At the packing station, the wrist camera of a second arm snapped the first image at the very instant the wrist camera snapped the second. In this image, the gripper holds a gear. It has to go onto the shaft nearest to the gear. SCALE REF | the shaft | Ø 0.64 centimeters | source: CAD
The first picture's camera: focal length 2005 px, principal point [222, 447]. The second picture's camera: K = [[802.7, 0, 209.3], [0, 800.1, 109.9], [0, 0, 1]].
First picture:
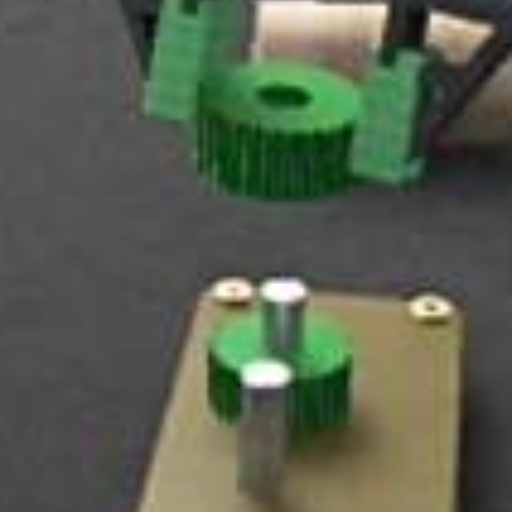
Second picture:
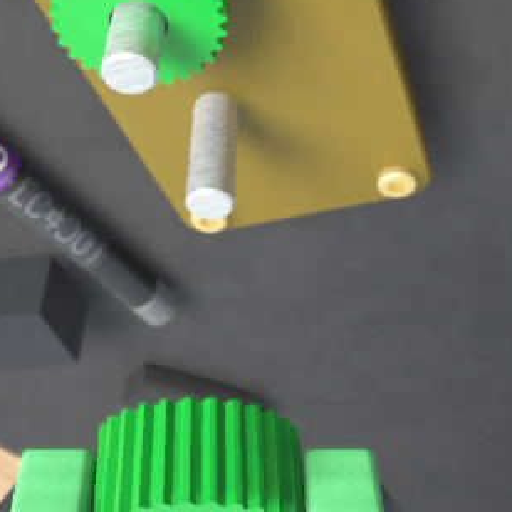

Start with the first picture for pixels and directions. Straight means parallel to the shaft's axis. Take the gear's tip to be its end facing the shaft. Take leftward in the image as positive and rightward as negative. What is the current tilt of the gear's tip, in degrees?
2.2°

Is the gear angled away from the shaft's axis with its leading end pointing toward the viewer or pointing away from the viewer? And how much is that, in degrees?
Away, 2.2°

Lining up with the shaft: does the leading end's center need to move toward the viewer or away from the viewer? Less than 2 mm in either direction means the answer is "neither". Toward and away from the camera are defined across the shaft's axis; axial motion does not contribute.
neither

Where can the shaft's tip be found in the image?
[266, 373]

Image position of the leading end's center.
[277, 165]

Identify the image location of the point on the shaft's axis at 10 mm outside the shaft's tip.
[269, 307]

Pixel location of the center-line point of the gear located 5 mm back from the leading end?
[281, 129]

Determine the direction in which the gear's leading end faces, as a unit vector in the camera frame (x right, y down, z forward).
[-0.07, 0.83, 0.56]

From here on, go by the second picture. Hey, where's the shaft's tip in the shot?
[209, 206]

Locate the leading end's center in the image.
[198, 439]

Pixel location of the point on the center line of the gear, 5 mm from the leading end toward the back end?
[198, 489]

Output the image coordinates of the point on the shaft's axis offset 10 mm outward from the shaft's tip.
[205, 271]

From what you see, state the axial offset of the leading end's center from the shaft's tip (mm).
30.6 mm

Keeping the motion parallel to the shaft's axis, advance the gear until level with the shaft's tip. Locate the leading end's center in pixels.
[212, 208]

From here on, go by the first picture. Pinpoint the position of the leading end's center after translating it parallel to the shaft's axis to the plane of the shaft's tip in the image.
[267, 375]

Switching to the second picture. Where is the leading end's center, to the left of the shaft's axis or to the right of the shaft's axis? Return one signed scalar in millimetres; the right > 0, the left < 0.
0.4
